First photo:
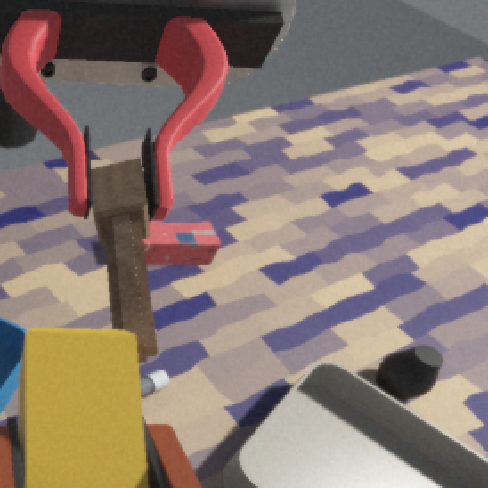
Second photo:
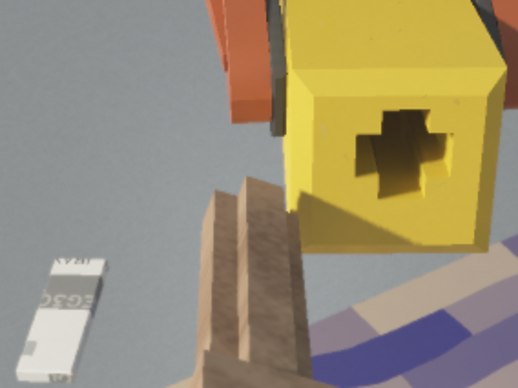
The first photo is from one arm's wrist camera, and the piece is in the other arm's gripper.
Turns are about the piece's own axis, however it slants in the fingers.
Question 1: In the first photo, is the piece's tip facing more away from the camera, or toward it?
Toward
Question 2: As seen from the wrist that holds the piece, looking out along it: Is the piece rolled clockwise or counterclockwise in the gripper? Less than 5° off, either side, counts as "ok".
Clockwise
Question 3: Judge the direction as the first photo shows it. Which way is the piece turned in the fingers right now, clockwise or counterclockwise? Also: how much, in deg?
20° counterclockwise
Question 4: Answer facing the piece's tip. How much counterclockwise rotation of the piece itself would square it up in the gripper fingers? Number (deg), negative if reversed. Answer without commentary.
-20
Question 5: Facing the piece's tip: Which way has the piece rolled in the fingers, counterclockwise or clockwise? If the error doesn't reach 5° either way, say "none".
Counterclockwise
